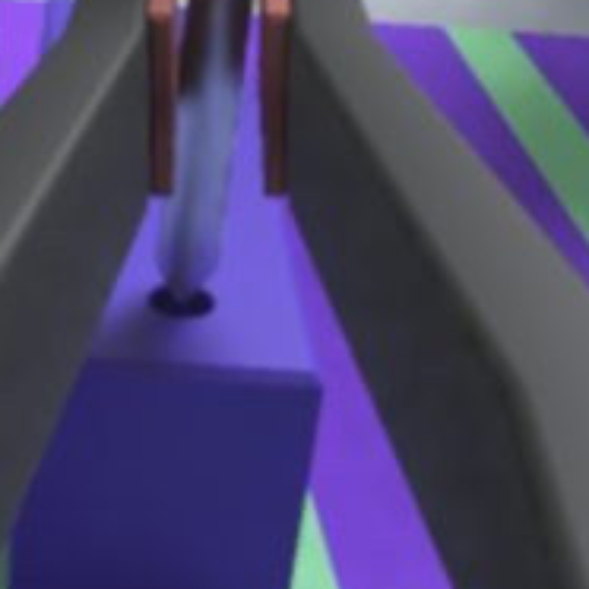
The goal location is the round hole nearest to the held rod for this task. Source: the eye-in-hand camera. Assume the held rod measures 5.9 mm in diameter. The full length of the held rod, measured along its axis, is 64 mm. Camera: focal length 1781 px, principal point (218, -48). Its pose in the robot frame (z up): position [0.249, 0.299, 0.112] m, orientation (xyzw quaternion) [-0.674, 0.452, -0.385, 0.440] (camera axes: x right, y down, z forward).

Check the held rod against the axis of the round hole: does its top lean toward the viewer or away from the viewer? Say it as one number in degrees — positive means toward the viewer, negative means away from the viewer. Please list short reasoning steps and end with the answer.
Lower end at (181, 297)
20 mm back along its center line: (207, 97)
If it were straight, that would be at (207, 98)
The difference has a component of 0.5 px away from the viewer
At about 4.47 px/mm, that's 0.5 / 4.47 = 0.1 mm
Its top leans asin(0.1 / 20) = 0° that way
=> 0
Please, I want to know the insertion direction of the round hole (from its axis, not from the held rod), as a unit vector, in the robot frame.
[0.00, 0.00, -1.00]
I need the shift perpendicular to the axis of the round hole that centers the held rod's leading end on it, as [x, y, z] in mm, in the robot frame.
[-0.1, 0.0, 0.0]
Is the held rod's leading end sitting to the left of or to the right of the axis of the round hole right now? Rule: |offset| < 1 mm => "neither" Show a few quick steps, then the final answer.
Lower end at (181, 297), round hole at (180, 299)
Gap along the axis ≈ 0.2 mm
Pushed straight in, it lands at (181, 298)
Its miss has a component of 0.3 px to the right
Scale that way ≈ 10.89 px/mm
Offset = 0.3 / 10.89 = 0.0 mm
=> neither
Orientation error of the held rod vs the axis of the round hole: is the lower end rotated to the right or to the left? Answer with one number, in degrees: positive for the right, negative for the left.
0
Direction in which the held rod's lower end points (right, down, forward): [-0.12, 0.94, 0.31]
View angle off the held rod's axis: 61°
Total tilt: 0°
